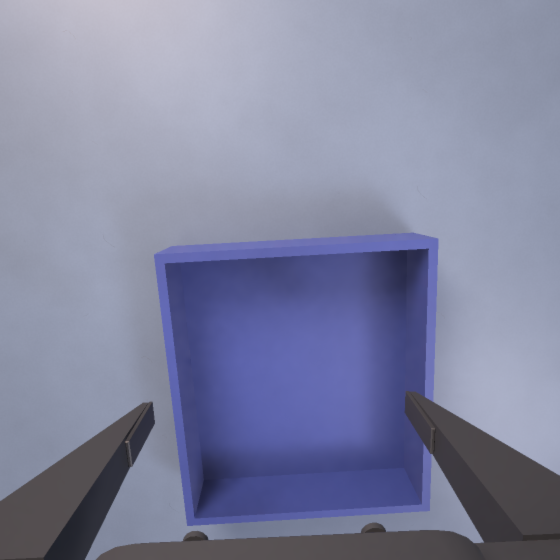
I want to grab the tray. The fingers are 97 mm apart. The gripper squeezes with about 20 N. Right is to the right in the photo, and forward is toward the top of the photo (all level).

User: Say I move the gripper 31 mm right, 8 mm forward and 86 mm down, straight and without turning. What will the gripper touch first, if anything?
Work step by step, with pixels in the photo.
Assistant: Path of the gripper's tip: (279, 406) to (328, 318)
Height above the table: 53 mm to -33 mm
After 34 mm, a finger hits the tray at (426, 356).
Answer: The tray

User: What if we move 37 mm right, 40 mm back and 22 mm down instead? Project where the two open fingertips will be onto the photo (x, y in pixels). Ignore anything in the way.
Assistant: (254, 463) and (461, 454)
